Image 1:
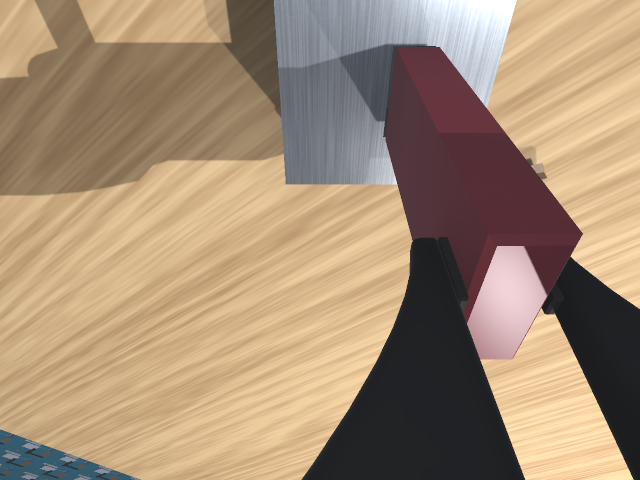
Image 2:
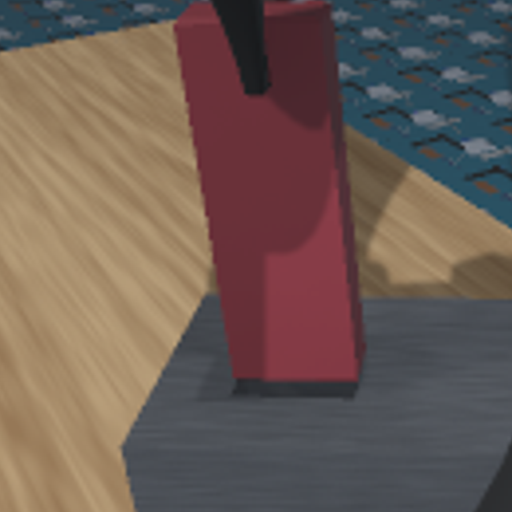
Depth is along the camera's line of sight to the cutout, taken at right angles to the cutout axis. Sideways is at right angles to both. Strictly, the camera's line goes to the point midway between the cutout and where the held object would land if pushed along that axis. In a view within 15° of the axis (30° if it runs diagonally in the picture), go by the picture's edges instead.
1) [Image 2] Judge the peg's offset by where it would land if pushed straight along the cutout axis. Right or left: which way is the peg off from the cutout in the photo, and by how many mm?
Right, 1 mm
